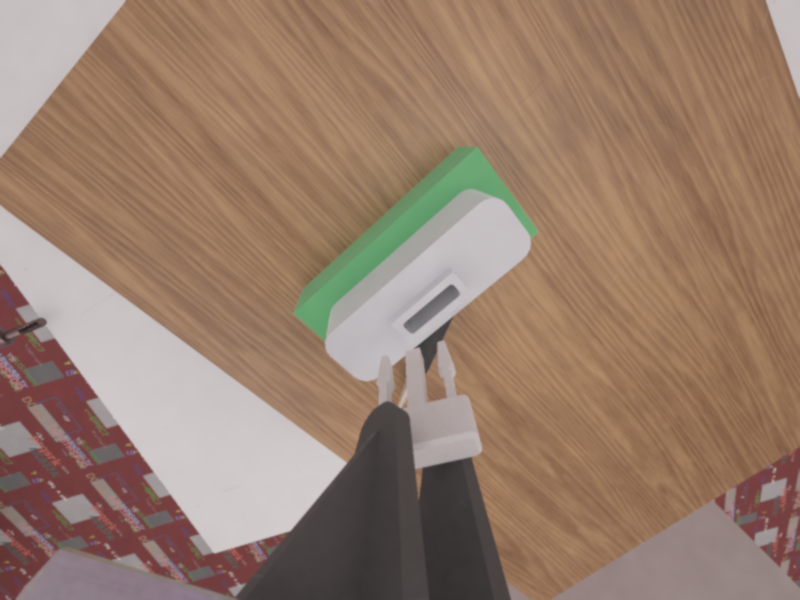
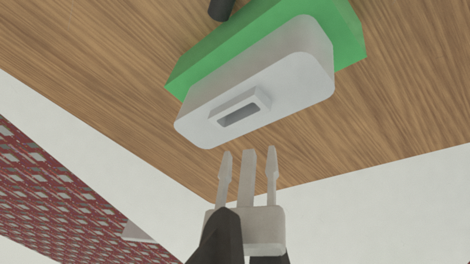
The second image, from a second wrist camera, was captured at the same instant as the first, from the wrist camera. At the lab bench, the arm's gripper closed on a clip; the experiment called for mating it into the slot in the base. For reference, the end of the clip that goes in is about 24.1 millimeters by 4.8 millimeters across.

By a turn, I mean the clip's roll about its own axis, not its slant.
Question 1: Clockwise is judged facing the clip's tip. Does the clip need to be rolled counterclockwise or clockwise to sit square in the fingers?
clockwise

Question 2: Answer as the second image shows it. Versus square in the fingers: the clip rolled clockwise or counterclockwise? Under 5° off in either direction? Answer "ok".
clockwise
